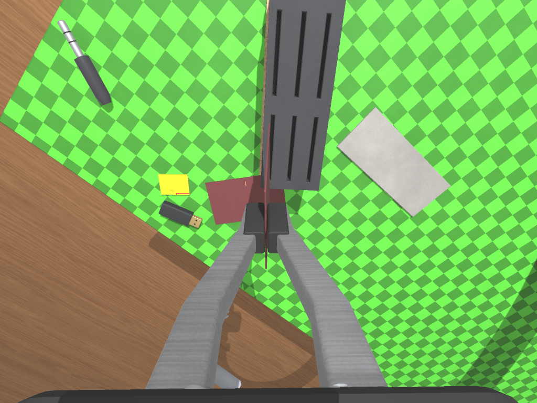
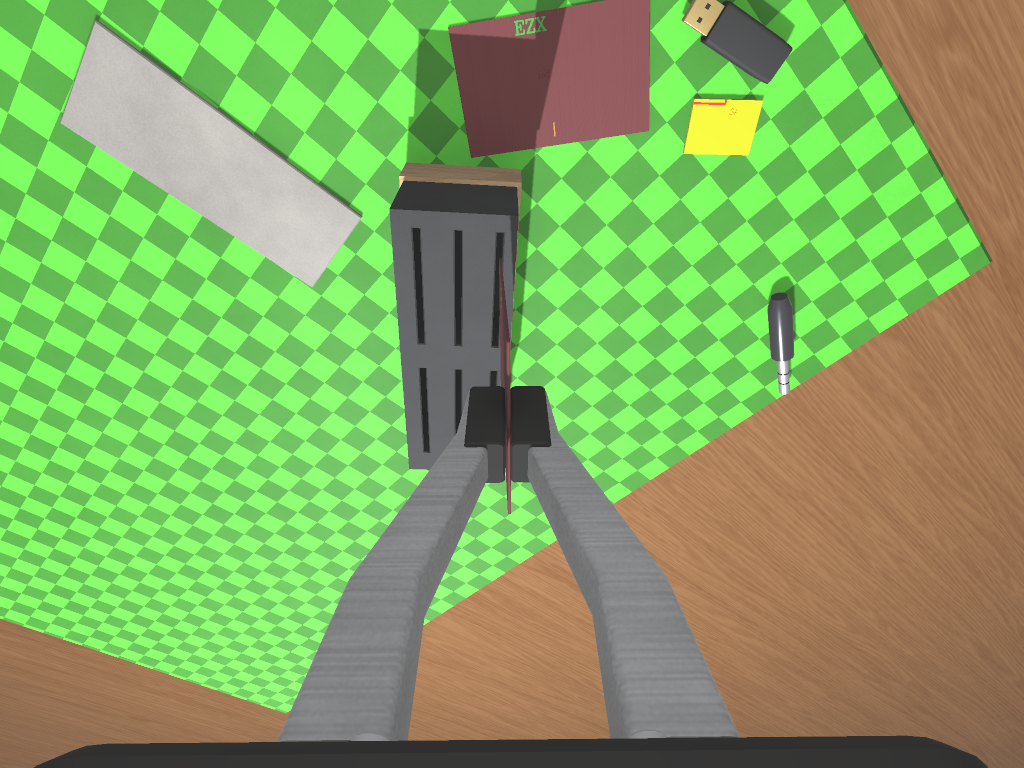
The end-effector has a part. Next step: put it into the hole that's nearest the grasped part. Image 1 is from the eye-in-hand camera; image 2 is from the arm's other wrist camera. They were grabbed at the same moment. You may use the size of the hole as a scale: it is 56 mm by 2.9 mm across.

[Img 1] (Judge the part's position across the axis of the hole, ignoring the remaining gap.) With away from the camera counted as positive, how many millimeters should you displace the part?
0.9 mm
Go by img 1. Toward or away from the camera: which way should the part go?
Away from the camera
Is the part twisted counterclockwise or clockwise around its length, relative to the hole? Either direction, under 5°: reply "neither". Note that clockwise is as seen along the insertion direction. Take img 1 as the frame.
neither
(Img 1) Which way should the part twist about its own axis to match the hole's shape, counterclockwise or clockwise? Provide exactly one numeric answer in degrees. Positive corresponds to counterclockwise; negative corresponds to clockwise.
-3
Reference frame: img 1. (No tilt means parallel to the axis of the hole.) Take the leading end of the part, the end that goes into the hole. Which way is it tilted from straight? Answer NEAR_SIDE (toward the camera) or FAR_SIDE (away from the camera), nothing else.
NEAR_SIDE
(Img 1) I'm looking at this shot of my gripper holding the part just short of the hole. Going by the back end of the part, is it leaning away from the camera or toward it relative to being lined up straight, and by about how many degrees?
Away from the camera, 10°
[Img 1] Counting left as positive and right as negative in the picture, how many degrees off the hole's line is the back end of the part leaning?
2°
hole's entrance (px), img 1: (270, 149)
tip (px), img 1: (269, 157)
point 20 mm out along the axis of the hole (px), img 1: (271, 156)
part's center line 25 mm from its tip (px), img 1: (268, 174)
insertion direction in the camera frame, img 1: [-0.01, -0.44, 0.90]
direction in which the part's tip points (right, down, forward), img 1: [0.02, -0.59, 0.81]
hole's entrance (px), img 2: (497, 293)
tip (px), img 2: (501, 324)
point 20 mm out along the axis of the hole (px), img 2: (497, 316)
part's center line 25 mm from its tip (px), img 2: (502, 347)
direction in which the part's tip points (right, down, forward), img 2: [-0.04, -0.45, 0.89]
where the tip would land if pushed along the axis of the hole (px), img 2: (501, 295)
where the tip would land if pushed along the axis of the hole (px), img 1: (268, 148)
